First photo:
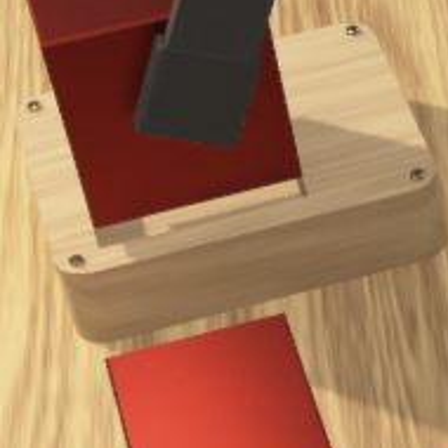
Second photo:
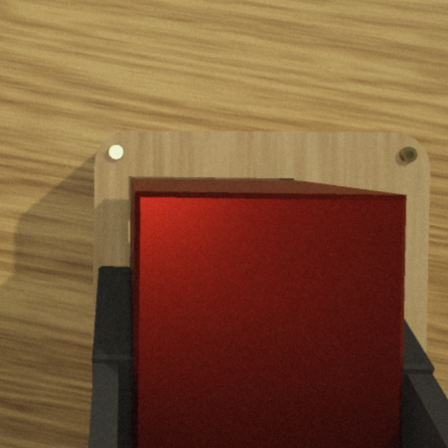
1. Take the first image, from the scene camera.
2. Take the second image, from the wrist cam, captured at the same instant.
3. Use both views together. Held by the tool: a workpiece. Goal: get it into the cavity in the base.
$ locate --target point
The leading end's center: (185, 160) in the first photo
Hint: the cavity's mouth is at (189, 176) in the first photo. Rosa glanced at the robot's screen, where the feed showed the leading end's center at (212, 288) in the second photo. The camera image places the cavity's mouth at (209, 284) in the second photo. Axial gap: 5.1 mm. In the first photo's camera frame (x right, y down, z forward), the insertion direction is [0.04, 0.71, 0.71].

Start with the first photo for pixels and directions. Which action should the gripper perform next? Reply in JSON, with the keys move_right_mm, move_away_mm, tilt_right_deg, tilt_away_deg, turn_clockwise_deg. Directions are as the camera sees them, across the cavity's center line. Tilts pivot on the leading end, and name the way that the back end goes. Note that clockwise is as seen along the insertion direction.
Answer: {"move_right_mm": 0.1, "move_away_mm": -0.1, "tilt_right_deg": 0, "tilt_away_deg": 0, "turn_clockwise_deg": 0}
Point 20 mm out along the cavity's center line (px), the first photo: (173, 114)
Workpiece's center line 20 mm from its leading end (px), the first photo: (168, 97)
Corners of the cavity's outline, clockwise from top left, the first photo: (73, 158), (274, 109), (308, 195), (99, 248)
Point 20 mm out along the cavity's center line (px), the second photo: (222, 304)
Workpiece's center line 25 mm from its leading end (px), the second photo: (230, 316)
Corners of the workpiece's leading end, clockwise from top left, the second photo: (134, 181), (295, 183), (291, 397), (131, 391)
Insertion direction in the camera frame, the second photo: [0.07, -0.02, 1.00]
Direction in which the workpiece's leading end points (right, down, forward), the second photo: [0.07, -0.02, 1.00]
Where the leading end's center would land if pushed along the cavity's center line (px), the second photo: (209, 284)
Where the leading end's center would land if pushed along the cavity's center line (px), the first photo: (189, 176)
